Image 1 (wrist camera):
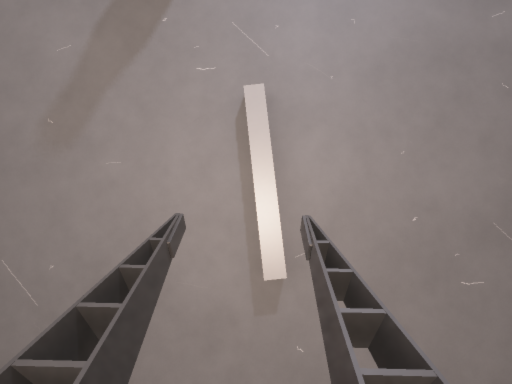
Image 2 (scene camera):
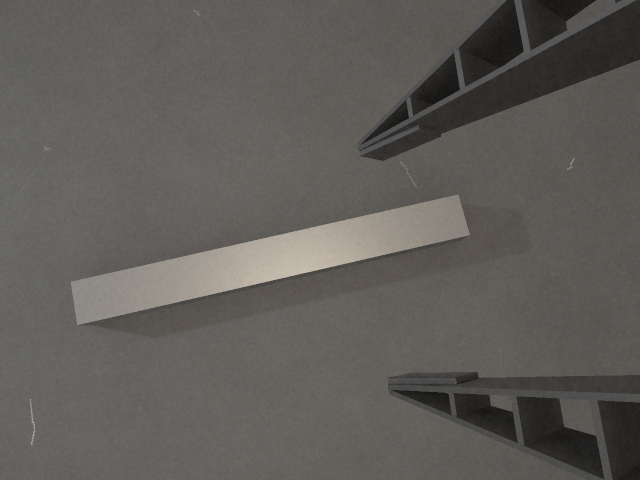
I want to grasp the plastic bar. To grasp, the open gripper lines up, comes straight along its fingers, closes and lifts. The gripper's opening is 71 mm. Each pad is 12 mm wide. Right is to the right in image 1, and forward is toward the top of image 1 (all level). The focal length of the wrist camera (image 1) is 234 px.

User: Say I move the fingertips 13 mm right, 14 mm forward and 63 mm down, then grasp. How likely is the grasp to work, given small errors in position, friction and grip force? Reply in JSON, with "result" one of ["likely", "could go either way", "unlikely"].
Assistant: {"result": "likely"}

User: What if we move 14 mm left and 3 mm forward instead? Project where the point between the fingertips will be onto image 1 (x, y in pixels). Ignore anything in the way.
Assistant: (219, 216)

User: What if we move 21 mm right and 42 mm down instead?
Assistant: (273, 222)

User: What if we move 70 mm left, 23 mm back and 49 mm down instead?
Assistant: (160, 250)

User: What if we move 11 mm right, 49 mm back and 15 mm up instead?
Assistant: (261, 316)

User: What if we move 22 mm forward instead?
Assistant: (243, 185)

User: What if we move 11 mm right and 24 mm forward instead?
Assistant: (260, 182)

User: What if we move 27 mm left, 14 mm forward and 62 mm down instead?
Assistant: (217, 206)

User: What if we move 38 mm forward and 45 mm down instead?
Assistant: (246, 175)
